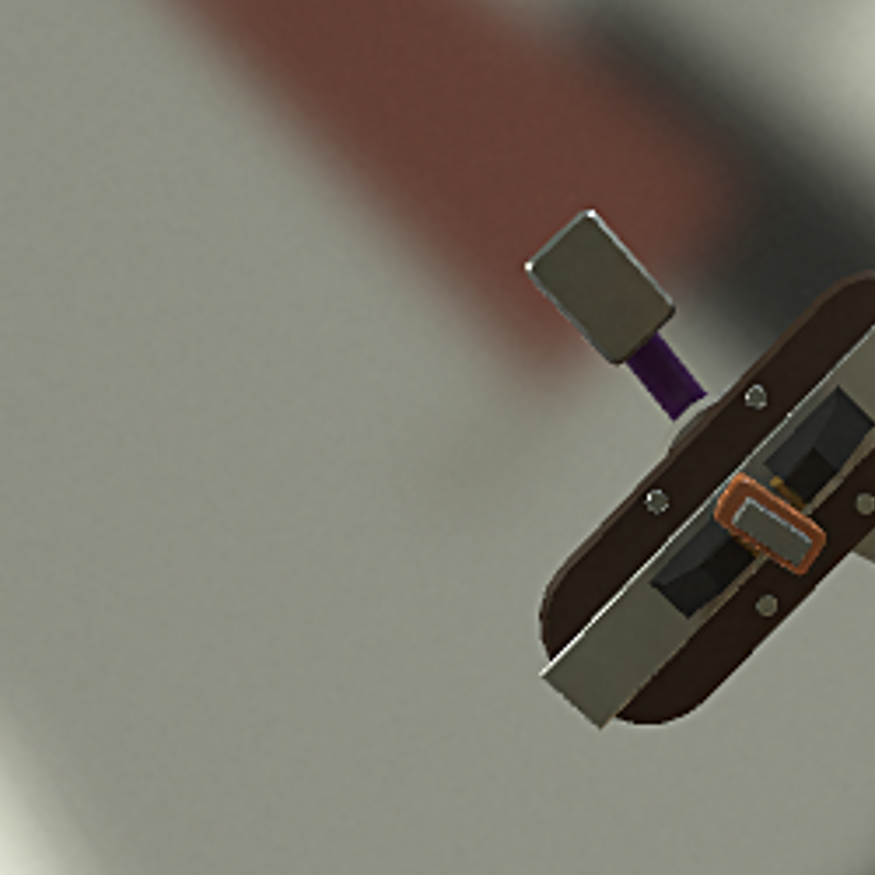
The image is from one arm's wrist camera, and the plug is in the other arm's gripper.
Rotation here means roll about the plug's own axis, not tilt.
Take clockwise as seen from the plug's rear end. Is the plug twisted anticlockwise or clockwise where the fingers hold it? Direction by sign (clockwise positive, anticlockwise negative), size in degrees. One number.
9.7
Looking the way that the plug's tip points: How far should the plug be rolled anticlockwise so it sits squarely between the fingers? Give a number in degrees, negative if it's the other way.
9.7
